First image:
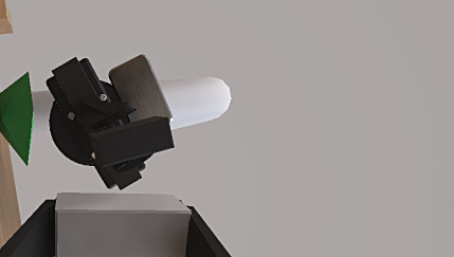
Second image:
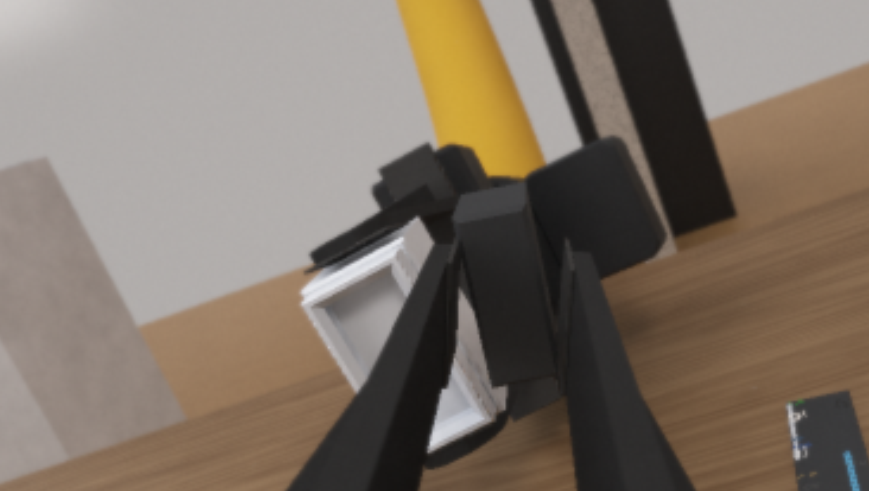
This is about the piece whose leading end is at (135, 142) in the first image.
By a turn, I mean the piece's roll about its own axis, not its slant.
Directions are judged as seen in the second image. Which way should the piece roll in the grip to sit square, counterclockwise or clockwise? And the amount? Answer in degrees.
Clockwise, 15.0 degrees
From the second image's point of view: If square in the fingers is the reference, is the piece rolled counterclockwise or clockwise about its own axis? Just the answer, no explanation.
Counterclockwise
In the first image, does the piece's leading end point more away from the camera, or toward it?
Toward
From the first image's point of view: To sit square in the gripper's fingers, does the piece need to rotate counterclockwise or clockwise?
Counterclockwise
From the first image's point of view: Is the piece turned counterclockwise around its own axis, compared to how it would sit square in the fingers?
No
